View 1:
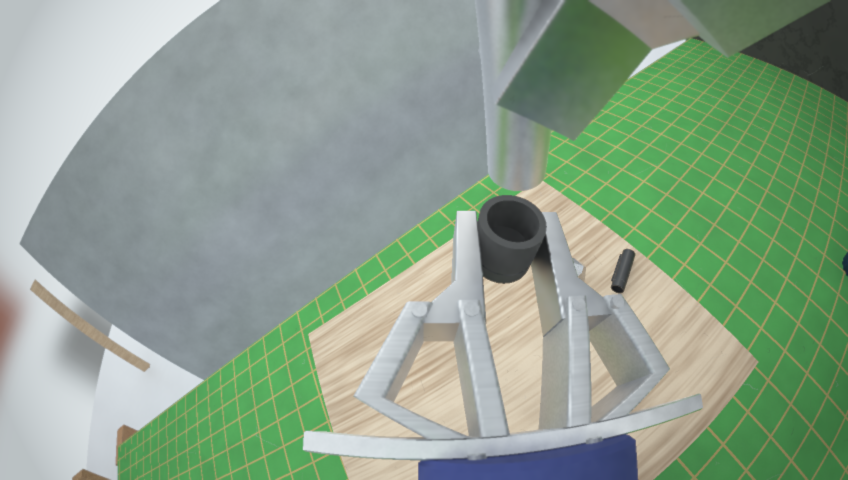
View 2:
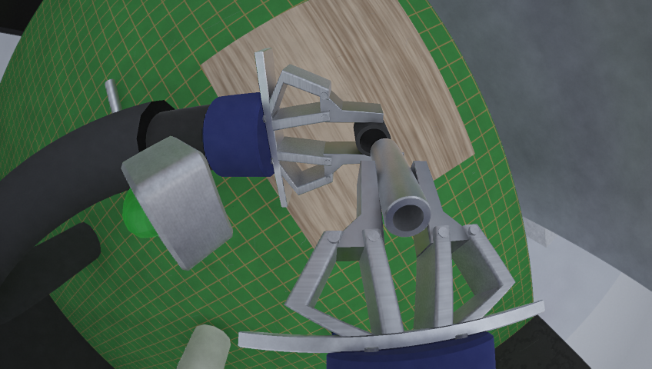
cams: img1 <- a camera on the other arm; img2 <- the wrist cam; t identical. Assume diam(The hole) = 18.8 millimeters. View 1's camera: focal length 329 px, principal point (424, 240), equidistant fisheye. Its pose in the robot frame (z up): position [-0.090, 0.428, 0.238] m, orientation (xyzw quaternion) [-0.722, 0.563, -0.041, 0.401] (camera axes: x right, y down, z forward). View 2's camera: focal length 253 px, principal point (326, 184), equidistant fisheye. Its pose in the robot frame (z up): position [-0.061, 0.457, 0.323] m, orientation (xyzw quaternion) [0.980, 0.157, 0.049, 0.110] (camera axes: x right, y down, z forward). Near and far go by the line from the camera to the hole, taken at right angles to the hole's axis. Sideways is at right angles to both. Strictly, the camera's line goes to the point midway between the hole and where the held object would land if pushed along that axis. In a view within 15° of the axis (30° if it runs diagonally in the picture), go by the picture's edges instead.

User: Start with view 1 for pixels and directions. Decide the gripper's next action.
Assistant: Tilt the held workpiece's rear end 8° right and 7° to the far side, pivoting on its tip. Shift the held workpiece 3.7 mm right and 3.1 mm to the near side. Then guide it straight in.
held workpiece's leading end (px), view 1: (516, 169)
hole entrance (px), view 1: (513, 220)
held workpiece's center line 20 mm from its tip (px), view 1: (518, 116)
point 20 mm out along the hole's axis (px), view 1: (526, 177)
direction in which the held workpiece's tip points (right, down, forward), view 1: [0.17, 0.54, 0.82]
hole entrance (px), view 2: (373, 141)
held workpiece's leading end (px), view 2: (384, 152)
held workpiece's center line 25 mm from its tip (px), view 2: (390, 168)
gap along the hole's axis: 19.5 mm
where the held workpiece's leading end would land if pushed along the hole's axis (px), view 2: (379, 138)
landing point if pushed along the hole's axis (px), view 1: (505, 210)
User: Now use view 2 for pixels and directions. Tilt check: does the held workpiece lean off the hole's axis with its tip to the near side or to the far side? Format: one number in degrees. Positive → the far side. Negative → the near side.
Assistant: 11
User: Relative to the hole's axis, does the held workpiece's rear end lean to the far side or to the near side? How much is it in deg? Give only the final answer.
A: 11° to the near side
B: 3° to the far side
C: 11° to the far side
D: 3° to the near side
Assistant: A
